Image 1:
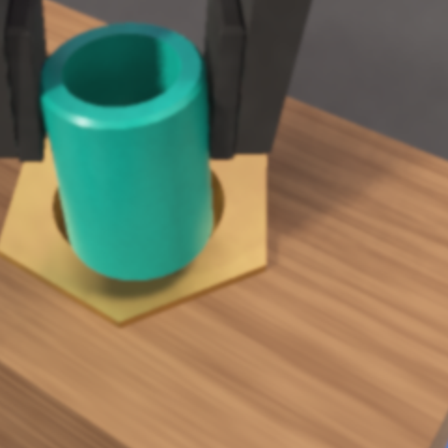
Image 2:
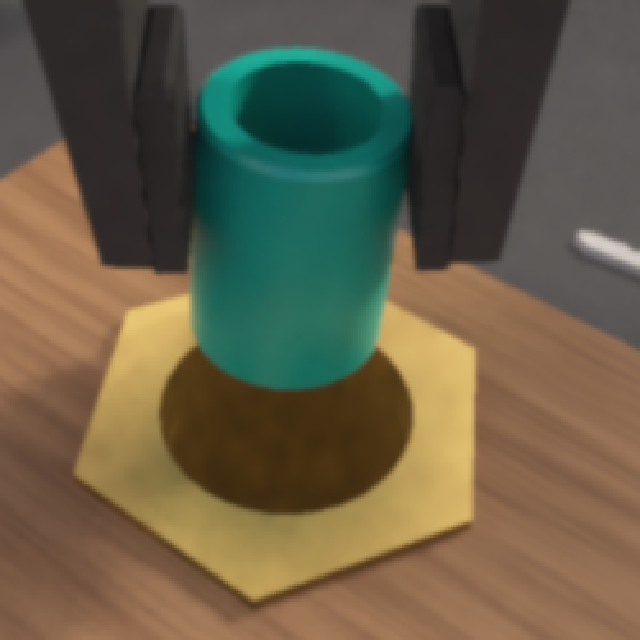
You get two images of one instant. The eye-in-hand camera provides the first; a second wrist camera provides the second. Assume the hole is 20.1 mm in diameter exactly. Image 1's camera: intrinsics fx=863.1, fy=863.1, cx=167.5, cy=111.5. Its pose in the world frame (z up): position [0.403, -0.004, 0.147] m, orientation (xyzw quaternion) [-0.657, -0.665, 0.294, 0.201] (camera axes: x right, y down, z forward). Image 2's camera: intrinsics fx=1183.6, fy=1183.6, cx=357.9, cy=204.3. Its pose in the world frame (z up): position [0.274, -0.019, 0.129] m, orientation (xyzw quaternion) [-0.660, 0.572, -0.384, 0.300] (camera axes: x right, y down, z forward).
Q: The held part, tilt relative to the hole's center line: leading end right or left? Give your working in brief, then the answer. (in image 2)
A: Leading end at (286, 315)
20 mm back along its center line: (305, 118)
If it were straight, that would be at (293, 117)
The difference has a component of 12.4 px right
At about 14.15 px/mm, that's 12.4 / 14.15 = 0.9 mm
Its rear end leans asin(0.9 / 20) = 3° that way, so its leading end points left
Final answer: Left
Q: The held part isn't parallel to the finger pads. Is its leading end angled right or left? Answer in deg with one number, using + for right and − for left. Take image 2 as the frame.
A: -5
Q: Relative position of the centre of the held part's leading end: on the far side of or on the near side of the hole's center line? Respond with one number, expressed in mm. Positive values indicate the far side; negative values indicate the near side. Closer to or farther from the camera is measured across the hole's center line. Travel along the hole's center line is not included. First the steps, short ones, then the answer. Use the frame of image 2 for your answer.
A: Image 2: leading end at (286, 315), hole at (287, 407)
Image 1: leading end at (140, 222), hole at (138, 199)
Let g be the gap along the axis, d the offset away from image 2's camera, and s the offset to the right in image 2
s ≈ -0.4 mm
In image 2 it looks 7.4 mm out along the axis: 0.64 g + 0.77 d = 7.4
In image 1 it looks -2.4 mm out along the axis: 0.69 g - 0.72 d + 0.04 s = -2.4
Solving: g = 3.5 mm, d = 6.7 mm
Final answer: 6.7
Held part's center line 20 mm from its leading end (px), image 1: (122, 77)
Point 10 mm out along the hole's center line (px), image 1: (134, 136)
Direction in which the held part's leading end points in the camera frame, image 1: [0.06, 0.76, 0.65]
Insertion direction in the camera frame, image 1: [0.02, 0.76, 0.65]
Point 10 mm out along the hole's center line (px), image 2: (291, 319)
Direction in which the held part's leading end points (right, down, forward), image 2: [-0.11, 0.76, 0.64]
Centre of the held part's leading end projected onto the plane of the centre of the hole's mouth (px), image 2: (284, 344)
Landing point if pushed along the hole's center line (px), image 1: (141, 243)
